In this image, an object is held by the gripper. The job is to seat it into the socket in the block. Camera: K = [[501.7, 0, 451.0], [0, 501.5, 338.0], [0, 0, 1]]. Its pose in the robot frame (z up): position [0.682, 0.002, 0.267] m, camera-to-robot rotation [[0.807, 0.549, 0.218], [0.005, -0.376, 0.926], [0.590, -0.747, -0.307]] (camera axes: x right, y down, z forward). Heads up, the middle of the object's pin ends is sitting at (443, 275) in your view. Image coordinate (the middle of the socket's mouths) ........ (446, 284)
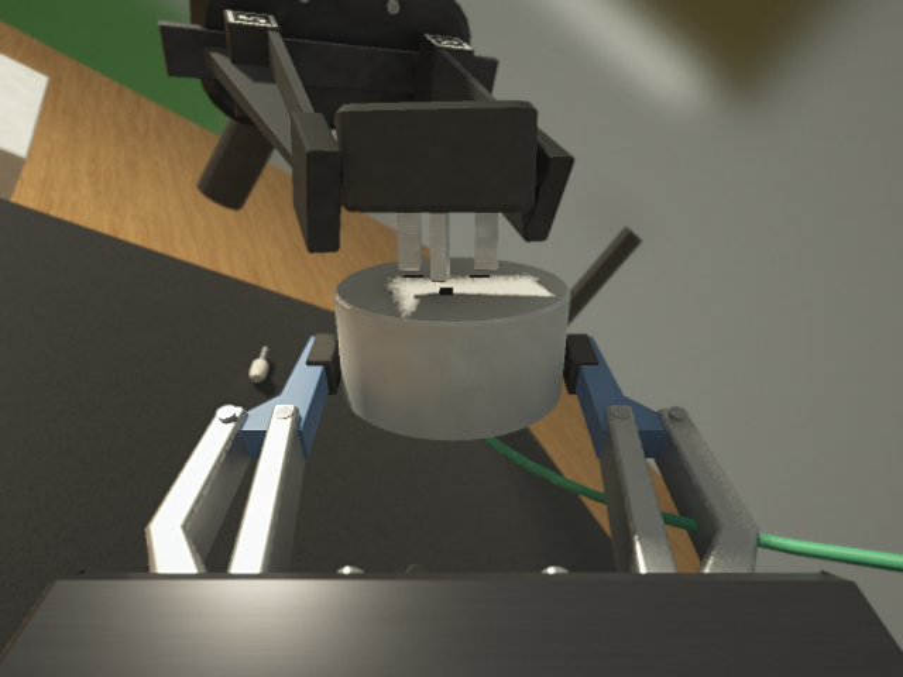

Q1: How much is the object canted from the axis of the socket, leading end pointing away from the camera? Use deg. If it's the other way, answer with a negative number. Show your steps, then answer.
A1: If it were straight, the object would be seen about 75° from end-on
It's seen about 81° from end-on
Its rear end leans 81 - 75 = 6° farther from the camera, so its leading end points closer to the camera
Answer: -6

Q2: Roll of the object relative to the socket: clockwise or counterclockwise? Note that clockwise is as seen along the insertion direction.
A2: clockwise

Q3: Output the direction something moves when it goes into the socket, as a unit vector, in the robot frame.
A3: [0.59, 0.00, -0.81]

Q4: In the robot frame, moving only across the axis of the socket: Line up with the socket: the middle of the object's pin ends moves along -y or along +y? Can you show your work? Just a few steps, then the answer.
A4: Move right ≈ 0.7 mm, along [0.81, 0.02, 0.59]
Move farther from the camera ≈ 19.8 mm, along [-0.01, 1.00, -0.01]
y: 0.7 × 0.02 + 19.8 × 1.0 = 19.8 mm
Answer: +y

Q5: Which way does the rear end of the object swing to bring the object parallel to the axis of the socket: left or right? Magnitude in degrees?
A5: 0°

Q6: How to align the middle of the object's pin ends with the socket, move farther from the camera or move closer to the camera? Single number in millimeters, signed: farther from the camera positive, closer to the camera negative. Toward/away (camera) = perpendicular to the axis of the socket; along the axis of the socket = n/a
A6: 19.8

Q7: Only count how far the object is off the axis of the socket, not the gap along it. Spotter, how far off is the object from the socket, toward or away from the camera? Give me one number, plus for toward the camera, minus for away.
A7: +19.8 mm

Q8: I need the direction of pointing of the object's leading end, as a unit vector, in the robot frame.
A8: [0.59, -0.10, -0.80]
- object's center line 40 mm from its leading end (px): (442, 115)
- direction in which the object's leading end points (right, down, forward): [0.00, 0.96, 0.29]
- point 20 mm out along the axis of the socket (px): (446, 219)
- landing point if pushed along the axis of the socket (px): (444, 303)
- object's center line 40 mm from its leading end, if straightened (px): (443, 114)
